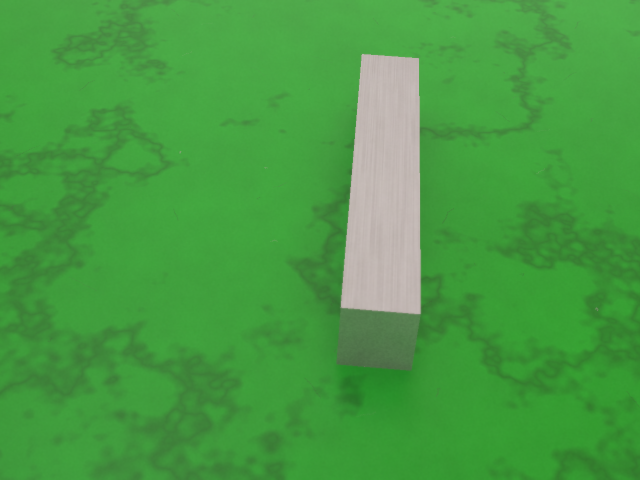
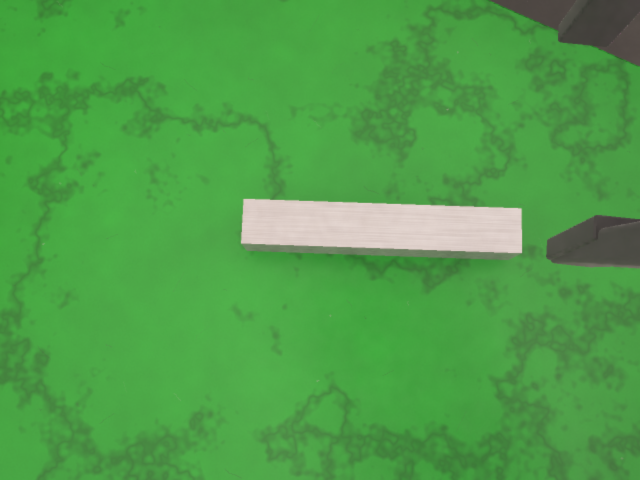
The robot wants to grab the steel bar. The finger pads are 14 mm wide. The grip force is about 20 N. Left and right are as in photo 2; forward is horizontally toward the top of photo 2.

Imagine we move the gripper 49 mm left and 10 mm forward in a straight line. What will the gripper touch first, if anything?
Nothing
